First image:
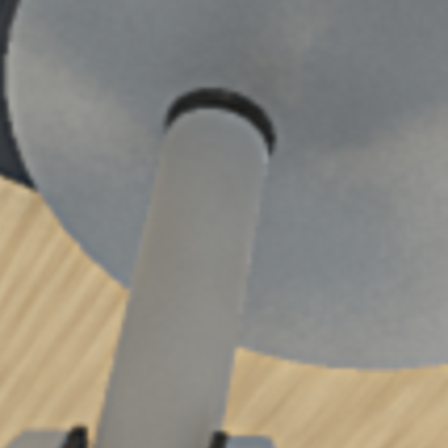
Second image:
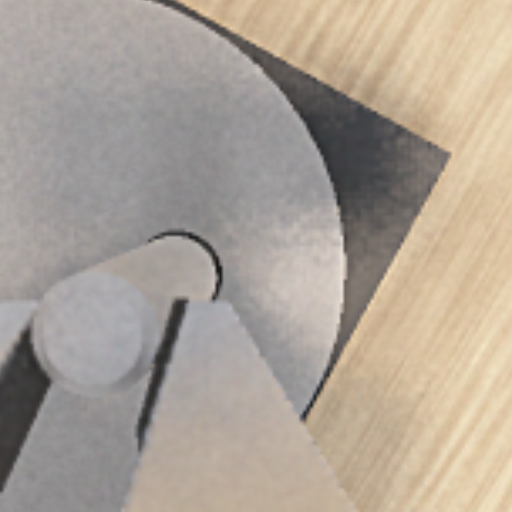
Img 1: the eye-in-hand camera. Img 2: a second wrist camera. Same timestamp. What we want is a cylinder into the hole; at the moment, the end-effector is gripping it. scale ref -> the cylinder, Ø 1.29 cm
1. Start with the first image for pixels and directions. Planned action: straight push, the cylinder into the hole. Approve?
Yes. It's lined up and straight, so push it straight in.
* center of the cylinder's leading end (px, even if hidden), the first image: (218, 142)
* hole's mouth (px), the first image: (220, 132)
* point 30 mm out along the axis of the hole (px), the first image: (187, 294)
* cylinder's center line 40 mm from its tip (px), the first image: (172, 369)
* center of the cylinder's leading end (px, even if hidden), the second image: (176, 276)
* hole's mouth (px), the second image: (177, 275)
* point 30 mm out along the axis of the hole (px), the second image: (150, 295)
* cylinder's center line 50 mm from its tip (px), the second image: (123, 314)
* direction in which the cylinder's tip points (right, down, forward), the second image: [0.00, -0.15, 0.99]
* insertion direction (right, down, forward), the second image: [0.00, -0.15, 0.99]
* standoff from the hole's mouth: 2.0 mm
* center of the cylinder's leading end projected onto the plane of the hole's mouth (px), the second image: (177, 275)
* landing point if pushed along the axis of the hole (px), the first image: (220, 132)
